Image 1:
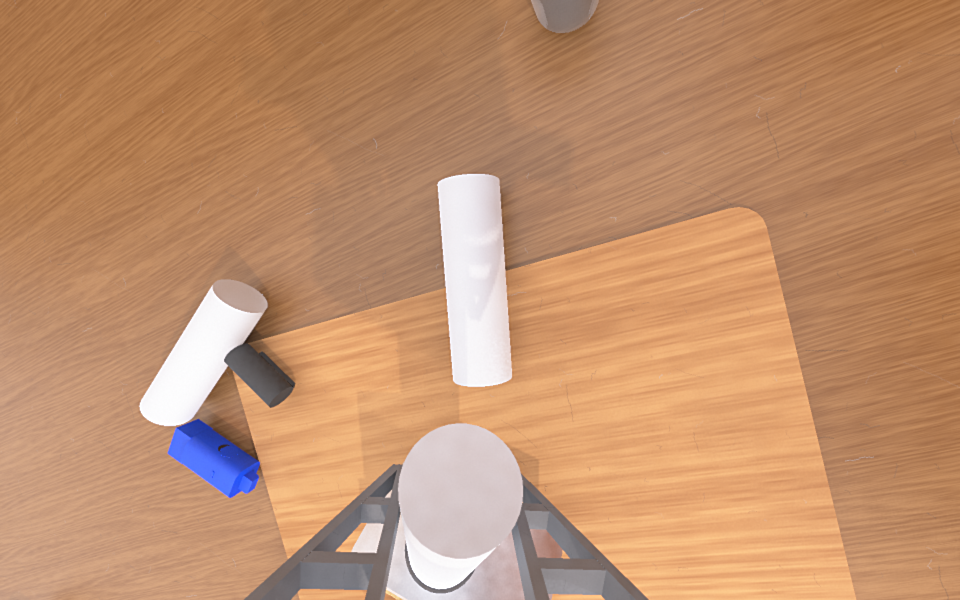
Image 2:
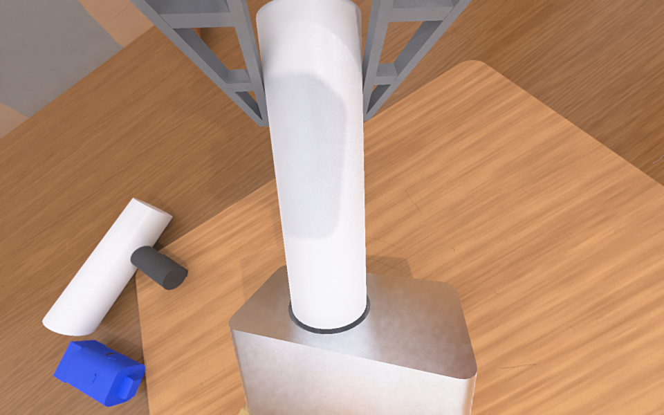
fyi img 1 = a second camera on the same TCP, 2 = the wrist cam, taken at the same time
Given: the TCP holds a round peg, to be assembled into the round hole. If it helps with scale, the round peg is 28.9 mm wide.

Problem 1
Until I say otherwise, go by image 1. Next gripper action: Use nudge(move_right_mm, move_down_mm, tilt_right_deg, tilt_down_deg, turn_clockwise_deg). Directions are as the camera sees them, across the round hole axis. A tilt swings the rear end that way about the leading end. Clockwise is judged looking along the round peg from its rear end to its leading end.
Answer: nudge(0.0, 0.0, 0, 0, 0)
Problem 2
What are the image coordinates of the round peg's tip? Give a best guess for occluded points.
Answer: (442, 545)
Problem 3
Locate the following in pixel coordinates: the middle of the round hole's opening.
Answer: (442, 546)
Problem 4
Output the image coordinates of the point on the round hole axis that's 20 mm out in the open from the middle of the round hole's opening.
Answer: (445, 538)
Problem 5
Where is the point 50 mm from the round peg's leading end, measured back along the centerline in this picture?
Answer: (450, 521)
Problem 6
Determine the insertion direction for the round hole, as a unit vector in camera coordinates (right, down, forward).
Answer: [-0.12, 0.65, 0.75]
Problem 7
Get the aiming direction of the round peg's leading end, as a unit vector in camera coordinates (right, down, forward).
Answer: [-0.12, 0.65, 0.75]
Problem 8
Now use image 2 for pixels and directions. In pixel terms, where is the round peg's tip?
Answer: (329, 301)
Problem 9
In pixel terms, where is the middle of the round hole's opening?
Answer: (329, 303)
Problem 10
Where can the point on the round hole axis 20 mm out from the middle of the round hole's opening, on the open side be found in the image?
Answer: (326, 257)
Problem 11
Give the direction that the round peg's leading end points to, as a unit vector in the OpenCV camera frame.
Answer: [0.06, 0.95, 0.30]
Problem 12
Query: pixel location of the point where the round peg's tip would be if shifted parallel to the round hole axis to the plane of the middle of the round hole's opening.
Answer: (329, 303)
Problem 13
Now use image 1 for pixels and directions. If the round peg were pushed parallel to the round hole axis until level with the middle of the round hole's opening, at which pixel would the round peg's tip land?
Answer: (442, 546)
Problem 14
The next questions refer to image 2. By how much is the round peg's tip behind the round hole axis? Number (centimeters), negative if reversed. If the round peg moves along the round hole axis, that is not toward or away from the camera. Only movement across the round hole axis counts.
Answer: 0.0
